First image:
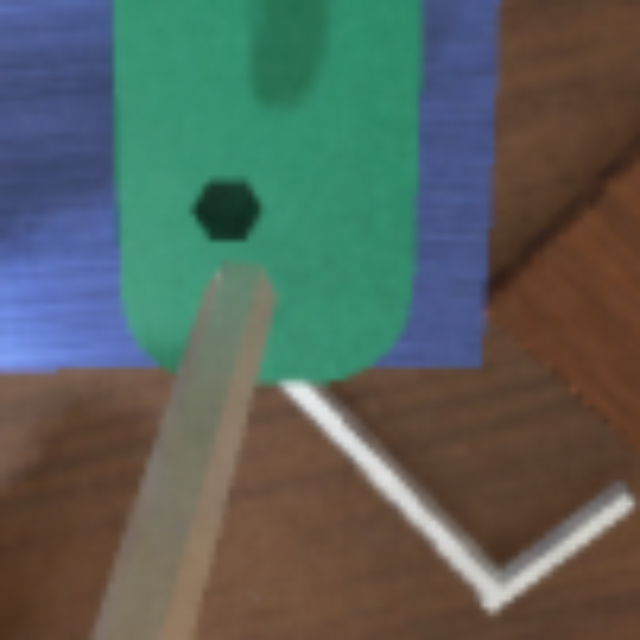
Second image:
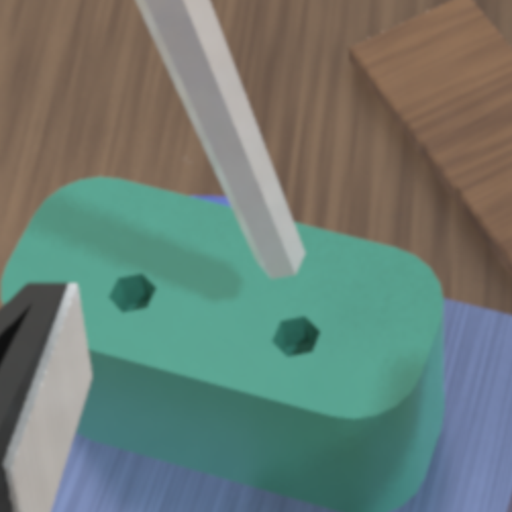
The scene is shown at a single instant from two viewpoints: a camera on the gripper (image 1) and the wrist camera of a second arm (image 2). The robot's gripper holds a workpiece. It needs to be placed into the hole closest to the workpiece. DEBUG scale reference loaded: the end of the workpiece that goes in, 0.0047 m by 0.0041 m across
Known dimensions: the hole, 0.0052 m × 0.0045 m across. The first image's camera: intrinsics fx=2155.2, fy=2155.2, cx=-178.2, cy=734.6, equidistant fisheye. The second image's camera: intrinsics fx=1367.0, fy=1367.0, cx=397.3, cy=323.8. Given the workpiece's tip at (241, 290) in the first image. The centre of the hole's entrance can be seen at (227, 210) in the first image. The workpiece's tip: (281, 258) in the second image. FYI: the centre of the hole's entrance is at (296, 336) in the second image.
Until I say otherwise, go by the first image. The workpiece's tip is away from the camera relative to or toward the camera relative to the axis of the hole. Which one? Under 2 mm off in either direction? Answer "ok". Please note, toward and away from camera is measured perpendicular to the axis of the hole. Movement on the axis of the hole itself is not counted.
ok
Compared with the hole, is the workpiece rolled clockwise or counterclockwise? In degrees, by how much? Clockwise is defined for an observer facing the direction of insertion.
Clockwise, 5°
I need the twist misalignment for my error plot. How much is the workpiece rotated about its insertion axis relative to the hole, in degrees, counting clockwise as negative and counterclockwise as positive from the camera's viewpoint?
-5°
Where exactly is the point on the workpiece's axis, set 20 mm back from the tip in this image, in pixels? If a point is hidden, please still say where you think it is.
(204, 422)
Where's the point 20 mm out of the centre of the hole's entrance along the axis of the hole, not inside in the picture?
(246, 322)
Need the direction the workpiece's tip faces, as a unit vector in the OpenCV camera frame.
[0.28, -0.55, 0.79]
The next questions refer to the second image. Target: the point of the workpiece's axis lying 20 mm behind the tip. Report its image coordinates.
(239, 159)
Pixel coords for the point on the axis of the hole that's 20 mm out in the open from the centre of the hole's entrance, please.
(275, 227)
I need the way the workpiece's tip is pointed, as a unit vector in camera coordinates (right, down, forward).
[0.09, 0.36, 0.93]
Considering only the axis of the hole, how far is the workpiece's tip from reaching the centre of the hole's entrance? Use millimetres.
14.8 mm
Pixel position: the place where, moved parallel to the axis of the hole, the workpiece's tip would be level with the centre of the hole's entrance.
(296, 336)
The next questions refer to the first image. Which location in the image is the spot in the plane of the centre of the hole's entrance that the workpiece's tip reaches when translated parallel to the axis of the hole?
(227, 209)
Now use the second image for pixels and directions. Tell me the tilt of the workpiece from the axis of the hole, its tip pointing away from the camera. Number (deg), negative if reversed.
8
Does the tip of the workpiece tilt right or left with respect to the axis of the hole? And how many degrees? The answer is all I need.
Right, 5°
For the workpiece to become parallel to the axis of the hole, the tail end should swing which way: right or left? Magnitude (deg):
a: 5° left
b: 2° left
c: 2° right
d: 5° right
d
